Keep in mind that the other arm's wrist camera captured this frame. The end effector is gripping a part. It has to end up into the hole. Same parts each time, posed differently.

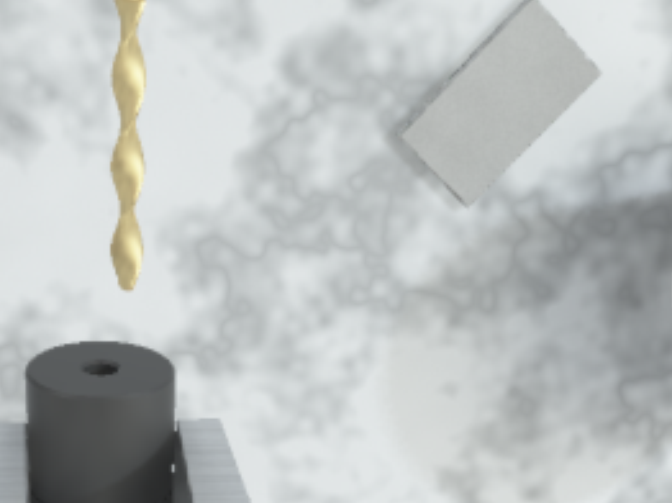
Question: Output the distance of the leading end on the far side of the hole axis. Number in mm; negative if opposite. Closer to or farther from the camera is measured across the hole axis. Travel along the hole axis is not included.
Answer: 0.6
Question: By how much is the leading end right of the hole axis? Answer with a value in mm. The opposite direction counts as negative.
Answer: 2.9
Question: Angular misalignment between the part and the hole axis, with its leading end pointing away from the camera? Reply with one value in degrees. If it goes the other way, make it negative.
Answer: 0.9
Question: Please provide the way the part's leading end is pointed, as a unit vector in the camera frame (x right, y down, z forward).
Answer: [-0.04, 0.85, 0.53]
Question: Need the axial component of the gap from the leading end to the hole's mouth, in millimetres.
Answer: 9.5 mm

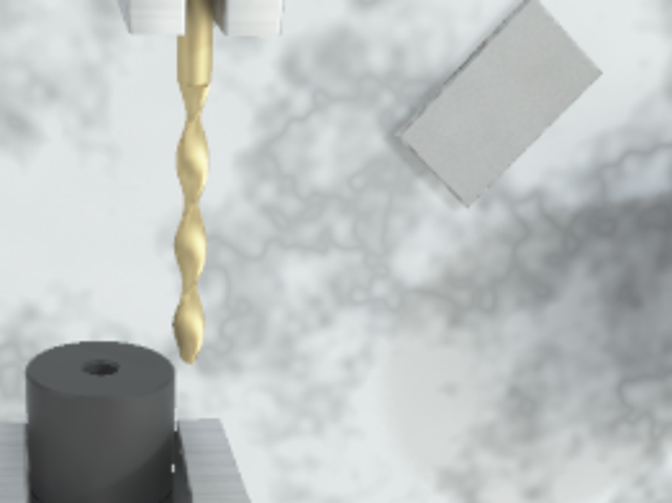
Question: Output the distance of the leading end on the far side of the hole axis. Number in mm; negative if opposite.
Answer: -1.1
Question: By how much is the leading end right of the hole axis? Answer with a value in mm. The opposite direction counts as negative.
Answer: 9.9
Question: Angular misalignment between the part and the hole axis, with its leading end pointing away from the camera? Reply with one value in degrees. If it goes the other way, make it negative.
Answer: 0.2
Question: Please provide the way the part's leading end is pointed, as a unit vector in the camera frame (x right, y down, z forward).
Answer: [-0.03, 0.86, 0.51]
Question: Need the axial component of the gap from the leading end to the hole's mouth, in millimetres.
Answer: 1.8 mm

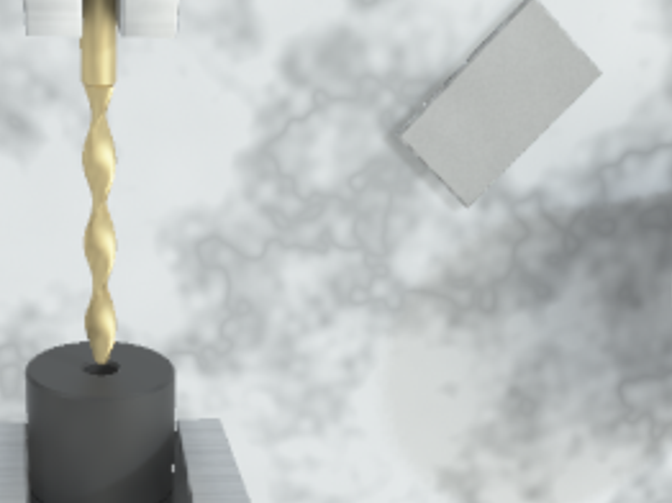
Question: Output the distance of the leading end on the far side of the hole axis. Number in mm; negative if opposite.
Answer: 0.0
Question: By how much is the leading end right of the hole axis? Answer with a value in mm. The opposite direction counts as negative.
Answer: 0.0
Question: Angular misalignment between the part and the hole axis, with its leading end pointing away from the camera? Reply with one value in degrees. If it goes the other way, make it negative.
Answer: 0.0
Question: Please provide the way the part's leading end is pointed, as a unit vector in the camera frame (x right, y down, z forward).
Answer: [-0.04, 0.86, 0.51]
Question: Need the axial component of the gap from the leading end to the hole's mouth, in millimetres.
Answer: 1.2 mm

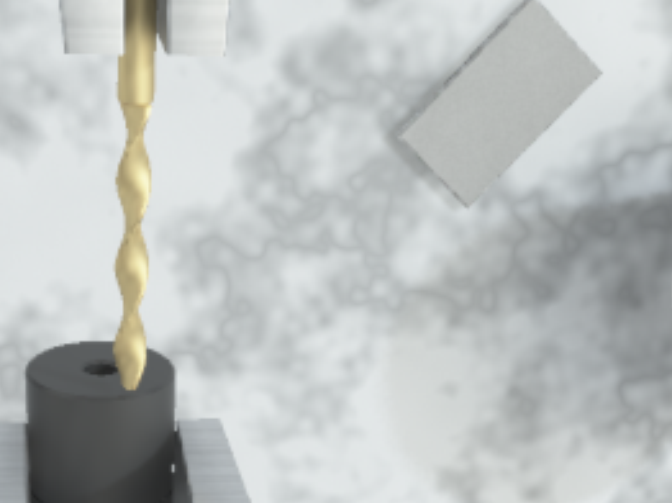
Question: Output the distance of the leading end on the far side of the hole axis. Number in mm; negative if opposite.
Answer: -7.4
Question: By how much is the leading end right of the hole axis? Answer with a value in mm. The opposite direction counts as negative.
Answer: 3.2
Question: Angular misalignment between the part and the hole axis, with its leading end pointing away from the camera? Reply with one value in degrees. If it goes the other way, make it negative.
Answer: 1.5
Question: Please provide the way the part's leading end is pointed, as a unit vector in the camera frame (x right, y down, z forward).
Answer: [-0.05, 0.84, 0.53]
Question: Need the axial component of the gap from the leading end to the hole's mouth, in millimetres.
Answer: 1.2 mm

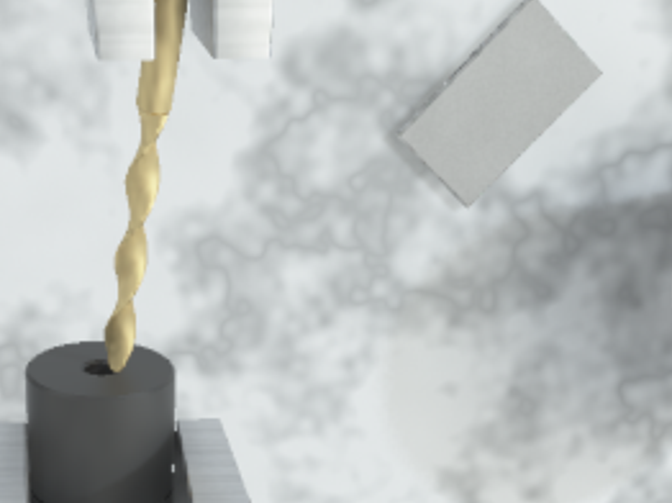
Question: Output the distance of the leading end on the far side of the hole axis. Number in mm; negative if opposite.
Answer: 0.1
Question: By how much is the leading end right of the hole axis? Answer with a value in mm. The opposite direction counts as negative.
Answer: 1.7
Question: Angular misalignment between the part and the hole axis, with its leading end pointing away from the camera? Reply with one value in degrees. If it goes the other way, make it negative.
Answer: 9.2
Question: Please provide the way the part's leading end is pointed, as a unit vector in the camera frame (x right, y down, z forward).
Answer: [-0.17, 0.76, 0.63]
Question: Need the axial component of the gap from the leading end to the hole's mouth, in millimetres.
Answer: 0.5 mm

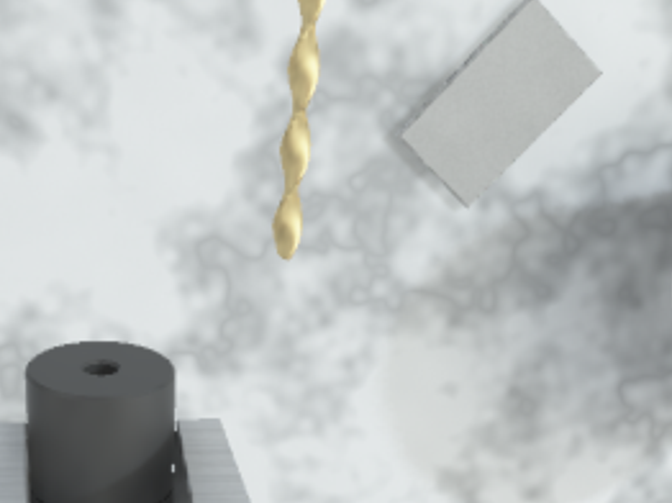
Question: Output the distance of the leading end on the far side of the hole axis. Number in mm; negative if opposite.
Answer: 16.7
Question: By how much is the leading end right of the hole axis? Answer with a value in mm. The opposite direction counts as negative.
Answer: 21.3
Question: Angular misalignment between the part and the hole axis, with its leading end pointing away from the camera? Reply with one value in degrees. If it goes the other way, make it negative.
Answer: 2.1
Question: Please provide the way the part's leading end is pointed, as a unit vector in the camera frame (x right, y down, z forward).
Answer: [-0.07, 0.84, 0.54]
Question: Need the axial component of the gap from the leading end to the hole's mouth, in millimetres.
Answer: 8.6 mm

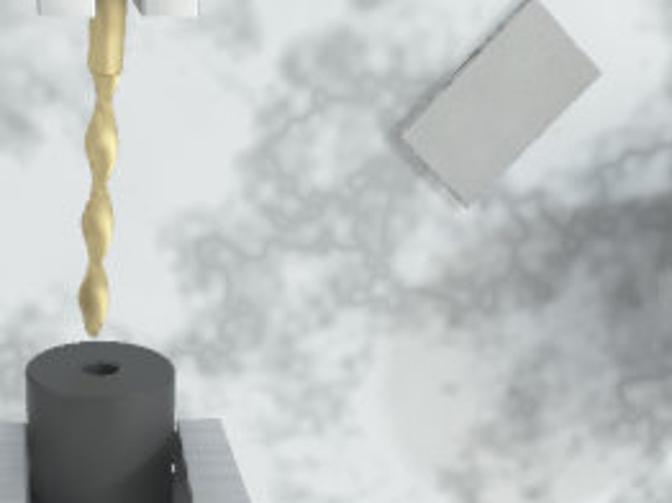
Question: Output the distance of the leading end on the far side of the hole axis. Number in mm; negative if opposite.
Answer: 3.6
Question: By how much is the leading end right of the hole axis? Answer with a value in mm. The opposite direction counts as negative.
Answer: -1.0
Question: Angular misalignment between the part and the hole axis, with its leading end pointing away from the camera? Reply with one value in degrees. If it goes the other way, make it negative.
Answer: 9.4
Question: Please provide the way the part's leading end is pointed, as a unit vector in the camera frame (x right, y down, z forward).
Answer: [-0.10, 0.76, 0.64]
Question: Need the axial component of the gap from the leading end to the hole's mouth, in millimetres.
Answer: 3.3 mm

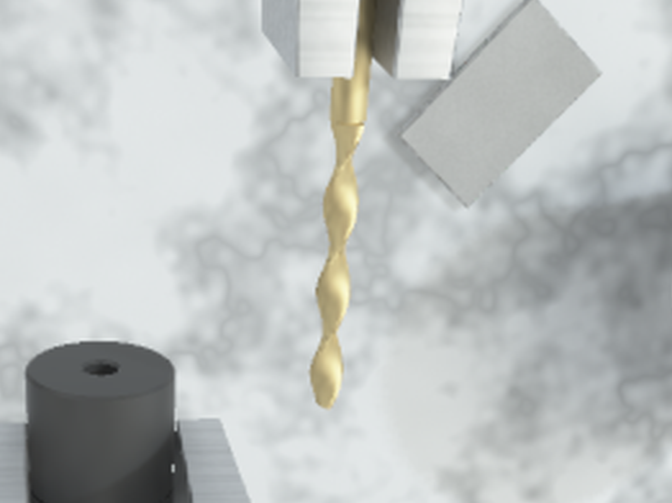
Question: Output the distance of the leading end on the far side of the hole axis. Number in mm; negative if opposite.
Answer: -8.0
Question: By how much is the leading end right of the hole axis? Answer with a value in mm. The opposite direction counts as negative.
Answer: 25.1
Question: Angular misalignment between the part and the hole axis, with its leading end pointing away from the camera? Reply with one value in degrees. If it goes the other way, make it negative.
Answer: -0.2
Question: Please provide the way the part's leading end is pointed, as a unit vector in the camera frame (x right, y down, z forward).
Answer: [-0.04, 0.86, 0.51]
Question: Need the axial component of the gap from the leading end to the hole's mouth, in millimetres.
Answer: 0.2 mm
